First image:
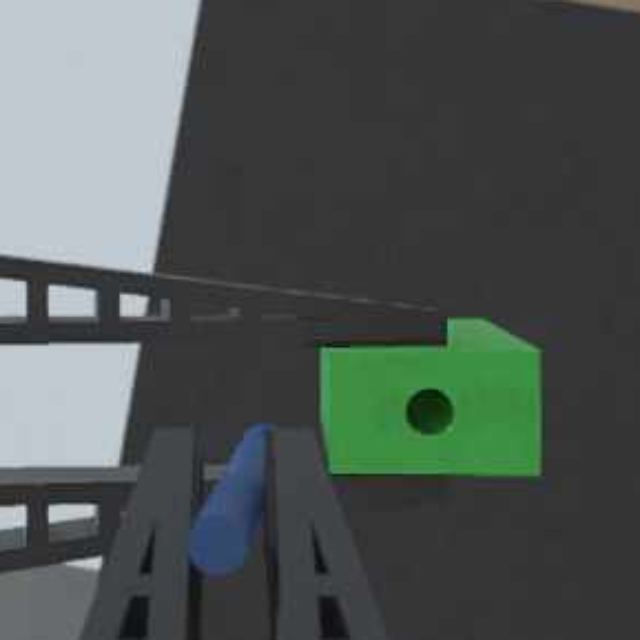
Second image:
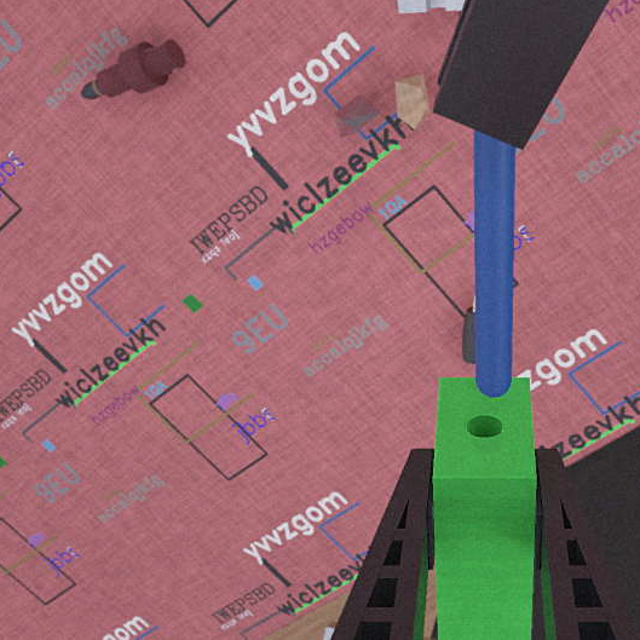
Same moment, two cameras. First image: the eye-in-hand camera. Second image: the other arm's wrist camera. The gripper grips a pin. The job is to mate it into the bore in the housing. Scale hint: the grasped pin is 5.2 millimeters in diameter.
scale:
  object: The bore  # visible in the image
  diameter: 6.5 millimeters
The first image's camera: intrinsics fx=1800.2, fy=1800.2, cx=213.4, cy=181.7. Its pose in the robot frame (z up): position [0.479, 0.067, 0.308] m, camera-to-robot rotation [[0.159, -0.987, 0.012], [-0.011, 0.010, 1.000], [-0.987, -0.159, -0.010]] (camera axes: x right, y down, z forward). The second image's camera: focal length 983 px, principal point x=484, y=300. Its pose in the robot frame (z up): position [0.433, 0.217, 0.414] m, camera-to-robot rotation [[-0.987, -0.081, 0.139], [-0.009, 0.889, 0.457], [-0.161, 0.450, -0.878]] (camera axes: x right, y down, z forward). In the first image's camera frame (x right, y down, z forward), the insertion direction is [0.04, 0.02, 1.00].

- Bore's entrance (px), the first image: x=430, y=412
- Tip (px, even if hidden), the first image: x=264, y=442
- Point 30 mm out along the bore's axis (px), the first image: x=449, y=439
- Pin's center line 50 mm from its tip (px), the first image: x=235, y=505
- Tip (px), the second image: x=493, y=393
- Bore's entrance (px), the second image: x=484, y=424
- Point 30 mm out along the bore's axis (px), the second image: x=484, y=276
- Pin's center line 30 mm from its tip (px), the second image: x=494, y=209
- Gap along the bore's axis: 23 mm
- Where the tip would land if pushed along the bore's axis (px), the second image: x=492, y=512
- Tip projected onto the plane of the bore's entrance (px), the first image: x=267, y=421
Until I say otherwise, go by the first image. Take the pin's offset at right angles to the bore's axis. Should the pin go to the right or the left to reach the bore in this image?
The right
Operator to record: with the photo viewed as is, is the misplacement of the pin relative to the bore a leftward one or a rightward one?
Leftward
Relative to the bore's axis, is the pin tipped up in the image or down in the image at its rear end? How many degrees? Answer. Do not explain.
0°
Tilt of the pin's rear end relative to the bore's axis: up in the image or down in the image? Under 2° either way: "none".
none
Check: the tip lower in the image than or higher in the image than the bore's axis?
Lower
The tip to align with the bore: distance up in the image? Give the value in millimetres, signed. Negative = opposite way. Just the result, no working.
1
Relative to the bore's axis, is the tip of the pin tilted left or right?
Right
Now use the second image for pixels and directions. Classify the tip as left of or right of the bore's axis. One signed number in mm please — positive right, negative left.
1
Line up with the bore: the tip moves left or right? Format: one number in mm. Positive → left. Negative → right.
1
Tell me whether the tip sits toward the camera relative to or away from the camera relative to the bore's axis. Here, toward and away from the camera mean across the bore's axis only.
Toward
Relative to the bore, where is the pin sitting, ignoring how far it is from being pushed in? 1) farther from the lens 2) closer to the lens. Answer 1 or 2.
2
